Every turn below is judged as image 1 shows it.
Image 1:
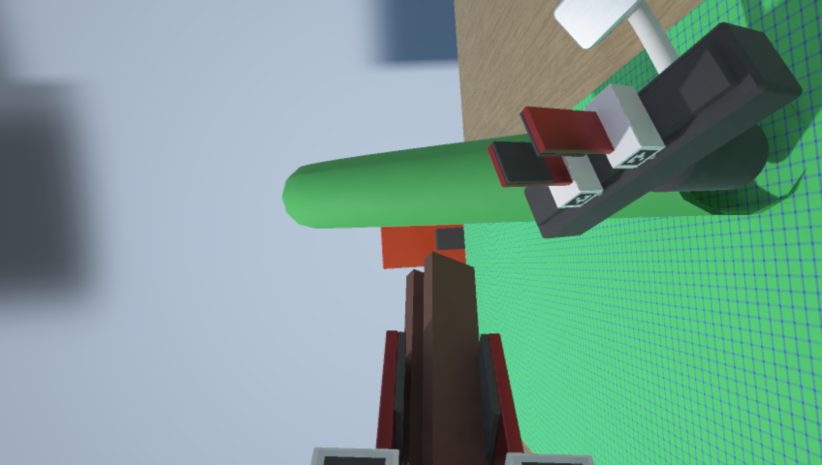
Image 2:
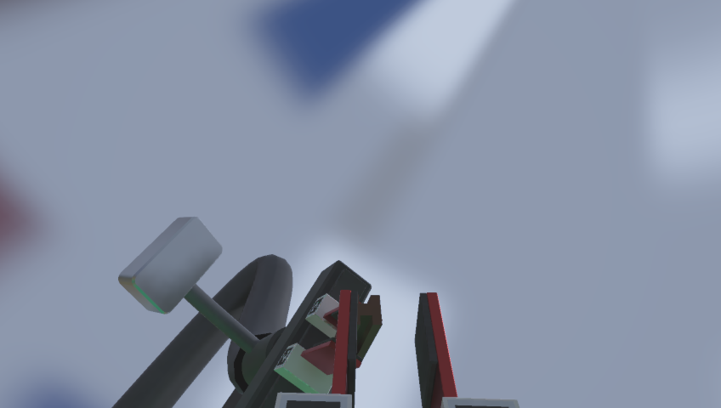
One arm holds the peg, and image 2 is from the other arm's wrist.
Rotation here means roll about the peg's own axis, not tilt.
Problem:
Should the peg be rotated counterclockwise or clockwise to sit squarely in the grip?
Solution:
counterclockwise
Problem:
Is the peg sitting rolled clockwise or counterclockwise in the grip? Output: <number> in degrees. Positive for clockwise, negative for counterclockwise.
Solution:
30
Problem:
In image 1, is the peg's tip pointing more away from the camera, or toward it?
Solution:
away
